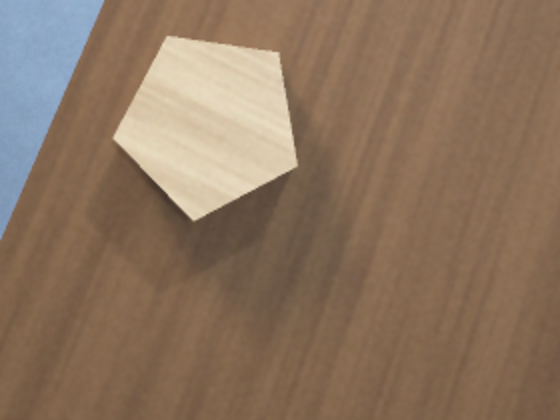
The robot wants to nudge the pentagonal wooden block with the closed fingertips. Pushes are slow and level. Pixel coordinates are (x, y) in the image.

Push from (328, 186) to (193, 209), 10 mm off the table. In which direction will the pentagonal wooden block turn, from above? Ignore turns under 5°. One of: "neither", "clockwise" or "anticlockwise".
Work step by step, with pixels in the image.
In the image, it goes mostly left.
The center of mass is at (213, 122).
The push's line passes below the center of mass.
Pushing left, below the center of mass, turns it clockwise.
Answer: clockwise
